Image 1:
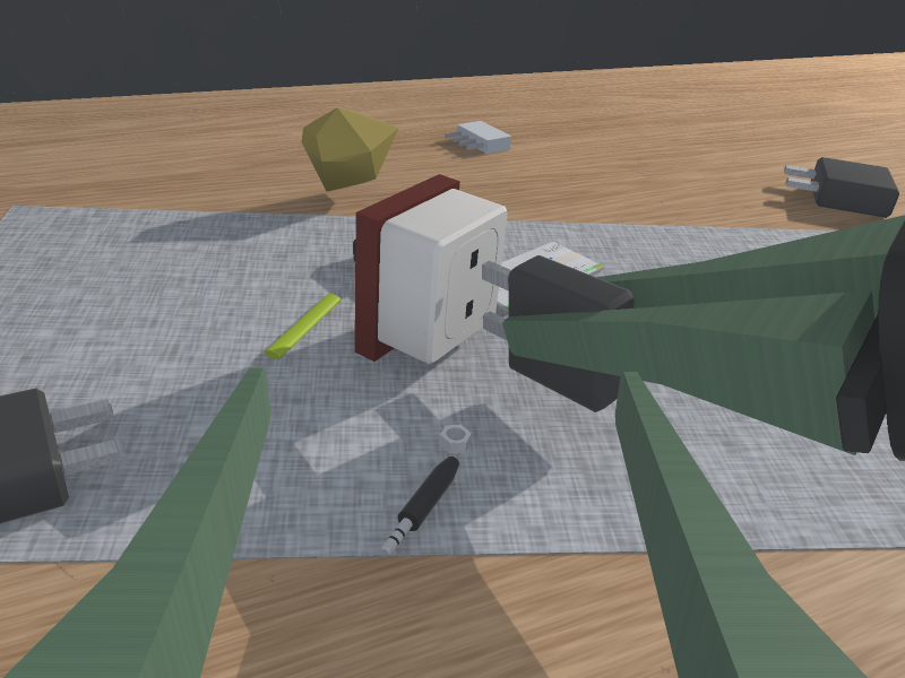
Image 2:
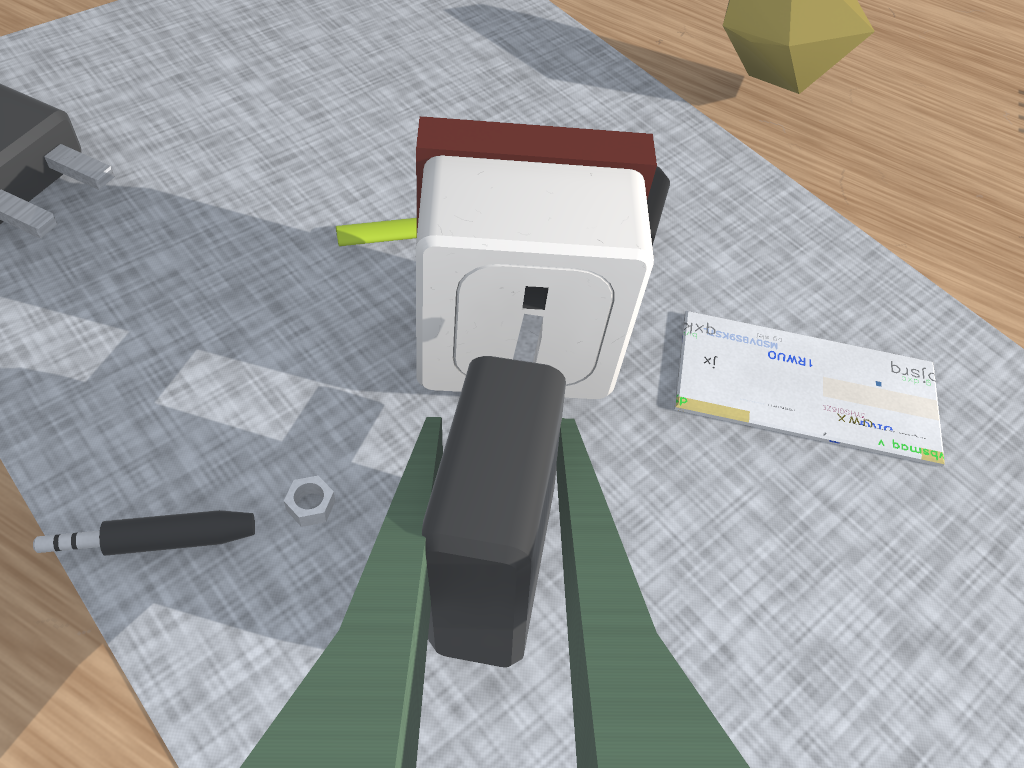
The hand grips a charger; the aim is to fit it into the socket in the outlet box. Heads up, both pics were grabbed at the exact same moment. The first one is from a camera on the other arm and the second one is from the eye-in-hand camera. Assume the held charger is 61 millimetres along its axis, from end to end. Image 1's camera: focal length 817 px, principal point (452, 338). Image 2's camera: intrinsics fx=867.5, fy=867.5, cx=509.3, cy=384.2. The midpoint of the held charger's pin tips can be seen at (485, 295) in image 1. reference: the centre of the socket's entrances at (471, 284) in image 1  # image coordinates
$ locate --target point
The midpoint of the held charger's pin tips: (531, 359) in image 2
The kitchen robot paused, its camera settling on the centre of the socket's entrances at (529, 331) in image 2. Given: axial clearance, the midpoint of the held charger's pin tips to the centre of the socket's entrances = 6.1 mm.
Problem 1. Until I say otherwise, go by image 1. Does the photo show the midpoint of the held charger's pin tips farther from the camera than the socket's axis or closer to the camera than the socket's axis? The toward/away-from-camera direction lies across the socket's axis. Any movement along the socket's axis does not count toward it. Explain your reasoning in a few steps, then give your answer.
Image 1: tip at (485, 295), socket at (471, 284)
Image 2: tip at (531, 359), socket at (529, 331)
Let g be the gap along the axis, d the offset away from image 1's camera, and s the offset downward in image 1
s ≈ 1.8 mm
In image 1 it looks 6.2 mm out along the axis: 0.89 g + 0.45 d = 6.2
In image 2 it looks 0.2 mm across the axis (right is positive): 0.77 d - 0.64 s = 0.2
Solving: g = 6.1 mm, d = 1.8 mm
Answer: farther

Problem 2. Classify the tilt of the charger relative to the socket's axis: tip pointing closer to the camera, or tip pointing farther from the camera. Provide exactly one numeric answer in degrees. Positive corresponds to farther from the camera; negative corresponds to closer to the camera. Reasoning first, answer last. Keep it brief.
If it were straight, the charger would be seen about 64° from end-on
It's seen about 53° from end-on
Its back end leans 64 - 53 = 11° closer to the camera, so its tip points farther from the camera
Answer: 11

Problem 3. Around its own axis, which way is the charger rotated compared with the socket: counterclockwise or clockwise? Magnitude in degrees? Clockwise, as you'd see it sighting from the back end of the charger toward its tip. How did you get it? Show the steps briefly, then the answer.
Across its tip, its midline runs from (484, 262) to (485, 326)
Matched to the socket, that would run from (486, 261) to (484, 327)
So it's rolled about 4° counterclockwise
Answer: 4° counterclockwise

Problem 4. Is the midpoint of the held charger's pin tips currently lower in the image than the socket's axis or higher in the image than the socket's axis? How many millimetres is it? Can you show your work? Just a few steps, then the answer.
Tip at (485, 295), socket at (471, 284)
Gap along the axis ≈ 6.1 mm
Pushed straight in, it lands at (471, 289)
Its miss has a component of 4.6 px down in the image
Scale that way ≈ 2.61 px/mm
Offset = 4.6 / 2.61 = 1.8 mm
Answer: 1.8 mm lower
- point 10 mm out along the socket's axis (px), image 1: (493, 293)
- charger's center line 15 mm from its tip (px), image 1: (514, 308)
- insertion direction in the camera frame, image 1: [-0.81, -0.37, 0.45]
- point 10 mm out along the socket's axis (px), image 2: (530, 367)
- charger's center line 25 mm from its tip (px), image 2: (510, 450)
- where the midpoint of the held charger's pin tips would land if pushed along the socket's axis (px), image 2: (531, 338)
